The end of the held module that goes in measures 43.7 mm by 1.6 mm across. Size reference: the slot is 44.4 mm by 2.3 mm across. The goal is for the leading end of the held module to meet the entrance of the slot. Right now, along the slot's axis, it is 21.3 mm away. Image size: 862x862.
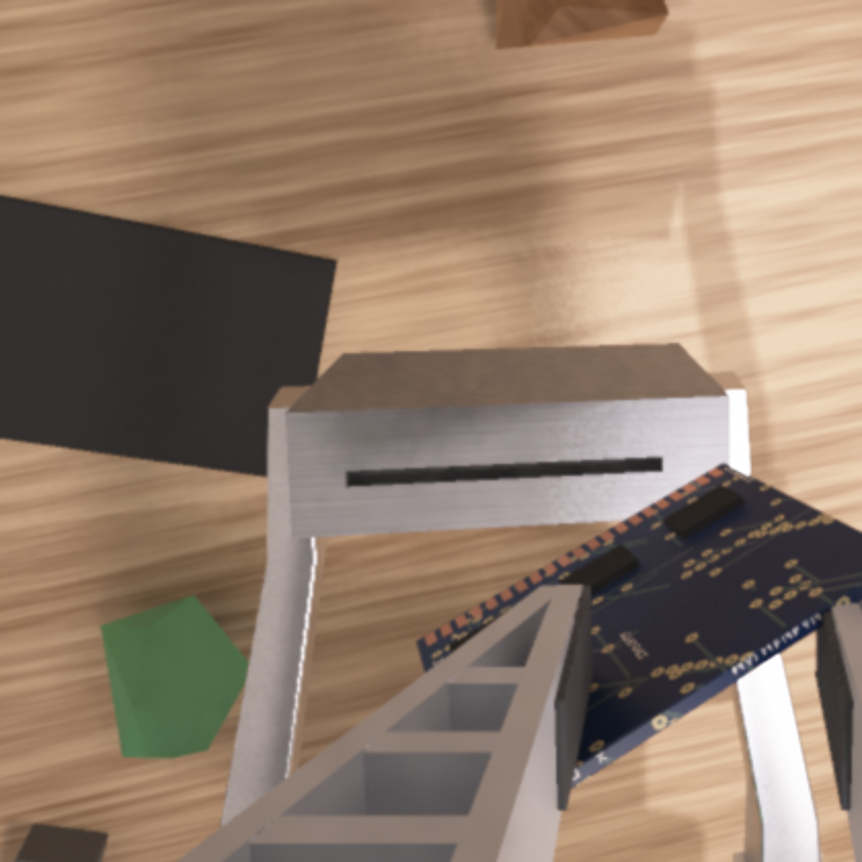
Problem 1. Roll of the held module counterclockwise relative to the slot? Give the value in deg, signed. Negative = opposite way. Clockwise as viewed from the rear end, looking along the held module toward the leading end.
25

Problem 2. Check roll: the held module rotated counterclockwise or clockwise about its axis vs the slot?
counterclockwise

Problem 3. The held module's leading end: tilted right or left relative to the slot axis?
left

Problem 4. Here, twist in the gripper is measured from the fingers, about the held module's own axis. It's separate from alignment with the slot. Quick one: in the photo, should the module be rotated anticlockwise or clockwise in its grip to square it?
It should be rotated clockwise in its grip.

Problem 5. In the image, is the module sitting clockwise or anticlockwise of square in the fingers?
anticlockwise

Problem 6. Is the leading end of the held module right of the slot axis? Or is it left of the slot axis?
right

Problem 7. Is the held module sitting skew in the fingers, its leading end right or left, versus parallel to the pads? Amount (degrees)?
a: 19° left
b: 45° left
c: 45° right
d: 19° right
a

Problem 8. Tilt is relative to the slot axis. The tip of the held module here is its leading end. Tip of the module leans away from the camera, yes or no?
Yes

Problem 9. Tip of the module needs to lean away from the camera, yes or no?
No

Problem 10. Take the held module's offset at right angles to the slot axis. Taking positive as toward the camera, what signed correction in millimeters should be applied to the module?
+5.7 mm

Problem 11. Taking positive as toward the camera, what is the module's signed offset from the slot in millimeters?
-5.7 mm

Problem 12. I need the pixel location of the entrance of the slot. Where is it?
(508, 471)

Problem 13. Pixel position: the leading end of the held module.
(578, 552)

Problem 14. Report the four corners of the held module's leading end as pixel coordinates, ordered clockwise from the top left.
(417, 639), (721, 463), (726, 473), (424, 650)

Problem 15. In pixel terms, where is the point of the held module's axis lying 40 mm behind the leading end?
(676, 661)

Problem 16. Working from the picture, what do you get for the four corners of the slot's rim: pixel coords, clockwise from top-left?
(345, 471), (663, 456), (663, 471), (346, 487)

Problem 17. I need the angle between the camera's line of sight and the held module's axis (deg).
20°

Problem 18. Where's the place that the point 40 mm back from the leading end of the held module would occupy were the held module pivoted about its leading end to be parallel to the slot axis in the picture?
(603, 698)

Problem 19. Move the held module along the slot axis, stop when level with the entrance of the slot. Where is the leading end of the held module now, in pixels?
(570, 504)
